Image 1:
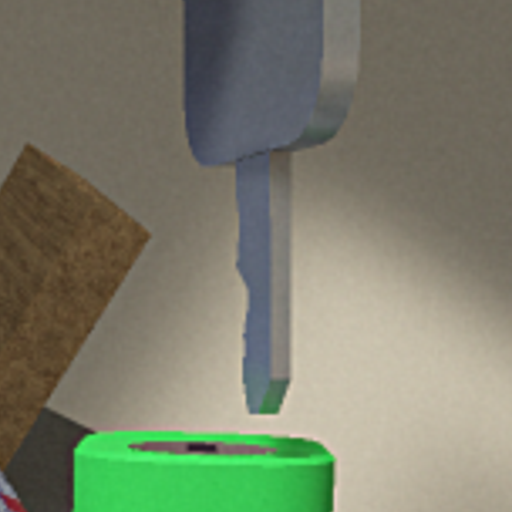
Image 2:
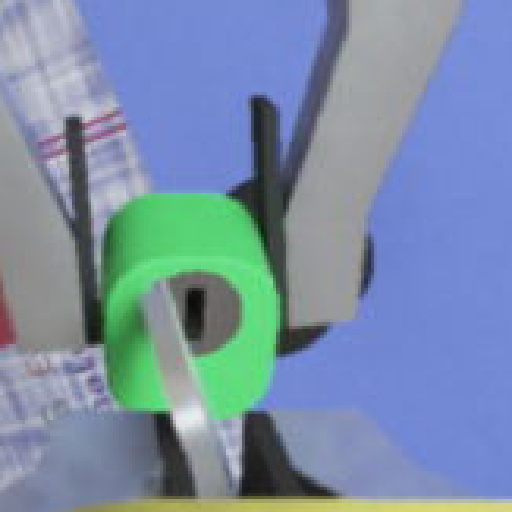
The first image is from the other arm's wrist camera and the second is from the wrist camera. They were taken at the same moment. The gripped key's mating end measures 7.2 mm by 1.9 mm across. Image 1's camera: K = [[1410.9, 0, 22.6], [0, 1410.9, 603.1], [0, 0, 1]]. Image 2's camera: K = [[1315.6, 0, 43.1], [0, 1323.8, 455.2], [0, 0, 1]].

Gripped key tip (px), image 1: (263, 413)
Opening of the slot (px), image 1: (202, 448)
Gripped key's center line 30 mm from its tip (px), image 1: (261, 37)
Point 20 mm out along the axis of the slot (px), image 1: (212, 215)
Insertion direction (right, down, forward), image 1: [-0.02, 0.98, 0.21]
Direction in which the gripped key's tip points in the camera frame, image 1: [0.04, 0.98, 0.20]
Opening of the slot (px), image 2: (194, 314)
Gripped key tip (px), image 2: (161, 292)
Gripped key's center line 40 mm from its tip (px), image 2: (210, 464)
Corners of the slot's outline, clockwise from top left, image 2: (186, 287), (206, 287), (202, 340), (183, 340)
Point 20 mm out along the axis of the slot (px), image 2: (209, 391)
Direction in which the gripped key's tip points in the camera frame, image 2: [-0.05, -0.55, 0.83]
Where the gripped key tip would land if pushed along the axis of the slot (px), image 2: (159, 279)
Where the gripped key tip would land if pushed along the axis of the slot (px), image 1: (260, 455)

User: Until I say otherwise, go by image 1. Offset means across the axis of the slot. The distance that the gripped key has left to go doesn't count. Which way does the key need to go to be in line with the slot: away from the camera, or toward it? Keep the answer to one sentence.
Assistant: It needs to go away from the camera.

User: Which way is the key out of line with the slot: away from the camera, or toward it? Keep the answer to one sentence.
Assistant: It is out of line toward the camera.

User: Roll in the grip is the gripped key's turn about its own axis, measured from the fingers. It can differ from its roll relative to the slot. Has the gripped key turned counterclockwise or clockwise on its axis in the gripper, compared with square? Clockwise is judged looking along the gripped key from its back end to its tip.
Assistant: Counterclockwise

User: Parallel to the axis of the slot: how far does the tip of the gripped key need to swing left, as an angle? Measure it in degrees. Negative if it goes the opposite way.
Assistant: 3

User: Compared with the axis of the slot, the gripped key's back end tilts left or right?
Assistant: Left

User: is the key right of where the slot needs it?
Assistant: yes

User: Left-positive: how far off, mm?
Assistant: -5 mm

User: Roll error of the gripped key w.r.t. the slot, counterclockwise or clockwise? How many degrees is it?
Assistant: Counterclockwise, 21 degrees
